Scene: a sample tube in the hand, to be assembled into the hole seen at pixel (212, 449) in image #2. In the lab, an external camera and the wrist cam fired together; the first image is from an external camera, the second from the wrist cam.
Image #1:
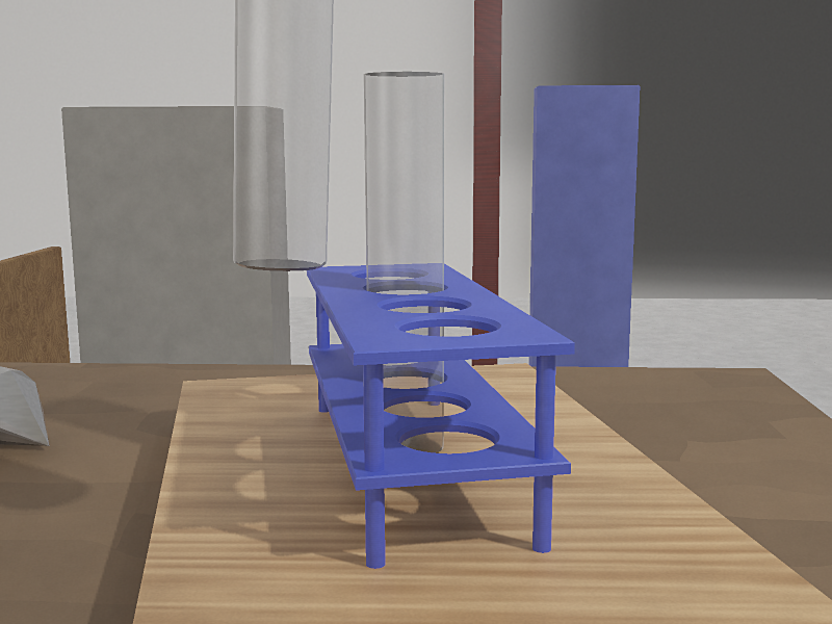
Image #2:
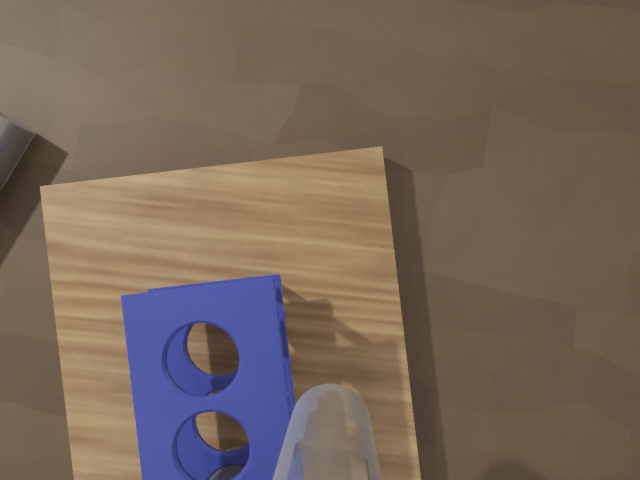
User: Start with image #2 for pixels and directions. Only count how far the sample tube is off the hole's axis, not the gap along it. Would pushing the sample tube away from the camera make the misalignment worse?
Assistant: No
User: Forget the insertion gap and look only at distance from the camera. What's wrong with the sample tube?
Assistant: Too close to the camera.
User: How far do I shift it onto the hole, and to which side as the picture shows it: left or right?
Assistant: 37.9 mm to the left
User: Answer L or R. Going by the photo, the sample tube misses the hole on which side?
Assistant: R
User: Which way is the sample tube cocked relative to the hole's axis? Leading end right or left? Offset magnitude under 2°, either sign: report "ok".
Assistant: right
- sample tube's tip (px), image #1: [280, 264]
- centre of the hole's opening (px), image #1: [424, 304]
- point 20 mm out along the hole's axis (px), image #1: [424, 239]
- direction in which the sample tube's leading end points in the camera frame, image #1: [-0.04, 0.98, 0.19]
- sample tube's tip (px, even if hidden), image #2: [330, 422]
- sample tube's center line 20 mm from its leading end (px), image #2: [329, 443]
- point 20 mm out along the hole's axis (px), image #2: [200, 472]
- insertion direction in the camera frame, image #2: [0.00, 0.00, 1.00]
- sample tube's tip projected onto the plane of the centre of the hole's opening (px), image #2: [329, 409]
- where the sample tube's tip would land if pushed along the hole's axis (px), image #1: [281, 315]
